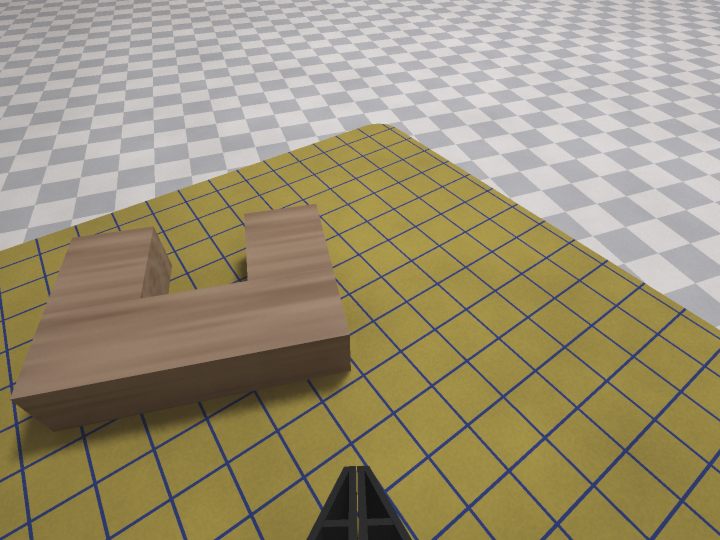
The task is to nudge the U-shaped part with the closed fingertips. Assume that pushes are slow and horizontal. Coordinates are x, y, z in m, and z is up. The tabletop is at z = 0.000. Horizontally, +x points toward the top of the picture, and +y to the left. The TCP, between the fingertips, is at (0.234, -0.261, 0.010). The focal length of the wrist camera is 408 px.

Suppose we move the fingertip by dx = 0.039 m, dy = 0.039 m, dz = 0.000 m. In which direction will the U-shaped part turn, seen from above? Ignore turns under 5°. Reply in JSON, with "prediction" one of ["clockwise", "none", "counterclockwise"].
{"prediction": "none"}

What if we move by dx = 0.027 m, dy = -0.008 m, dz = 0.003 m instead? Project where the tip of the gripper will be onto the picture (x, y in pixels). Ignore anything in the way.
(387, 376)
